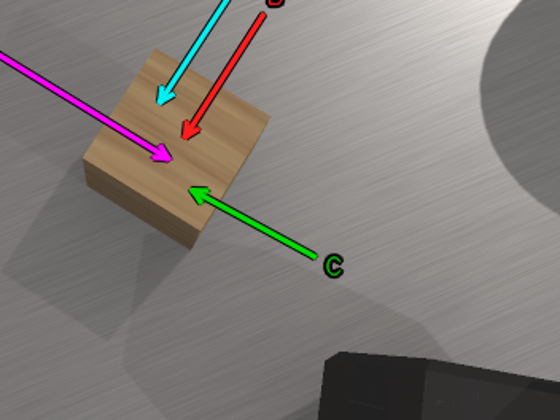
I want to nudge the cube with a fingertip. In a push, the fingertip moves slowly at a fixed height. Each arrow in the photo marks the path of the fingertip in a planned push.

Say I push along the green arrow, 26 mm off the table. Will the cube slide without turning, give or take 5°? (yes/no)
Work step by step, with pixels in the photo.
The push goes from (314, 256) to (192, 190).
In the photo, it goes mostly left.
The center of mass is at (173, 153). Projected to the push's height, it's at (175, 145).
The push's line passes below the center of mass.
Pushing left, below the center of mass, turns it clockwise.
Answer: no
